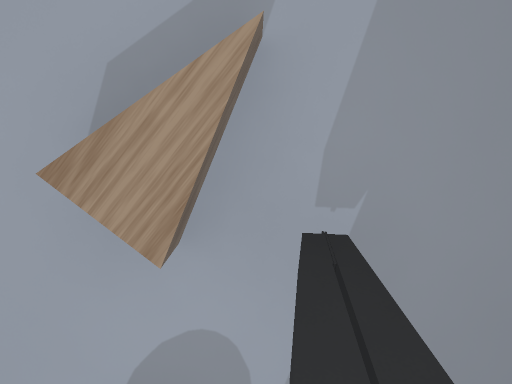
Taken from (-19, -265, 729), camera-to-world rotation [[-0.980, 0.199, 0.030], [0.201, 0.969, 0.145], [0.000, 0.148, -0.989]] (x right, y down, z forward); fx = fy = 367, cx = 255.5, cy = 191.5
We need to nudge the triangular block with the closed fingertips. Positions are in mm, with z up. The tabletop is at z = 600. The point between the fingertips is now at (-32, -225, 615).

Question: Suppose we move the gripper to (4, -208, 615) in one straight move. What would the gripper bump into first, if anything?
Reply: Nothing
